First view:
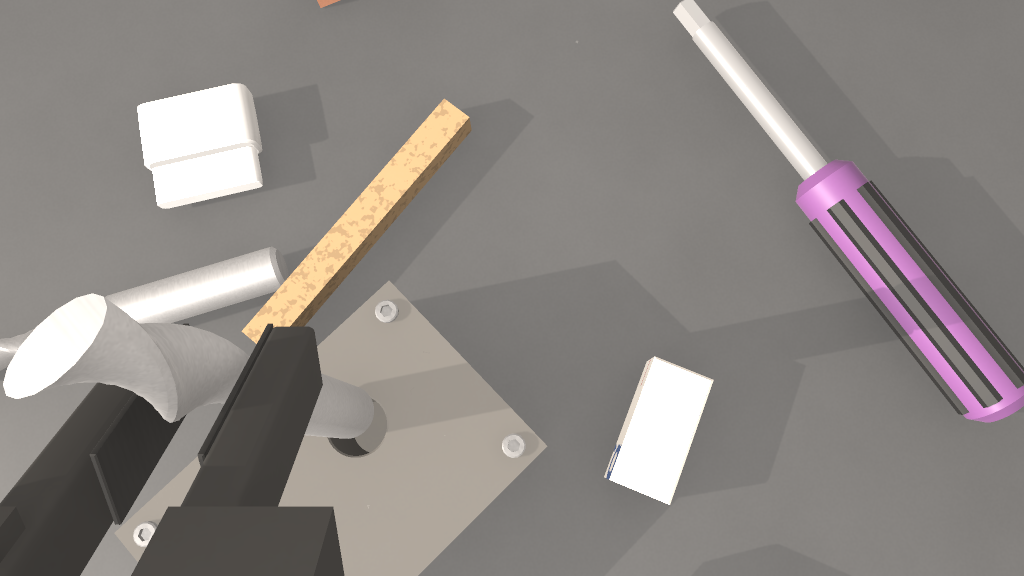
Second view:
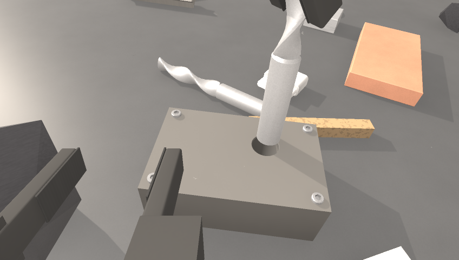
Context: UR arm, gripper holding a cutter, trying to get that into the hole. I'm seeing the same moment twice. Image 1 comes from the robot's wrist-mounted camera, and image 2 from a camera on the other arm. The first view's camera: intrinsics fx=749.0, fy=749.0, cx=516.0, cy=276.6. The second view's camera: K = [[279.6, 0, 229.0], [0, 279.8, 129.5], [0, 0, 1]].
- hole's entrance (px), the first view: [357, 425]
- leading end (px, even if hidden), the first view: [349, 412]
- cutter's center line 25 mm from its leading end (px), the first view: [317, 404]
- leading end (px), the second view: [267, 138]
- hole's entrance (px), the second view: [265, 145]
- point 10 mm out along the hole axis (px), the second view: [268, 131]
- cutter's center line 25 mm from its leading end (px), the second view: [276, 100]
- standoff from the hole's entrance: 1.6 mm
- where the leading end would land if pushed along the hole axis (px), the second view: [267, 140]
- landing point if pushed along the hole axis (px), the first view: [350, 412]
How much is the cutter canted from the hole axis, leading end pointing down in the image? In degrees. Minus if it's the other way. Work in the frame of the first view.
1
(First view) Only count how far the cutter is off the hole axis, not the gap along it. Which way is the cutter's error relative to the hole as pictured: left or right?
Left
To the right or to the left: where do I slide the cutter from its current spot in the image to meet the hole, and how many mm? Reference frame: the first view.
To the right, 1.6 mm
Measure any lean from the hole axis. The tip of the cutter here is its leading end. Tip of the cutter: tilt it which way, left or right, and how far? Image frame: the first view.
2° to the left
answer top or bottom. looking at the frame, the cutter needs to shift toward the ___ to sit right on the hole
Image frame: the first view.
bottom
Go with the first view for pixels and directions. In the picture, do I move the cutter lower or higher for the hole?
Move it lower in the picture.
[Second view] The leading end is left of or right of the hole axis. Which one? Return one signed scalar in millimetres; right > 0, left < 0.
0.4
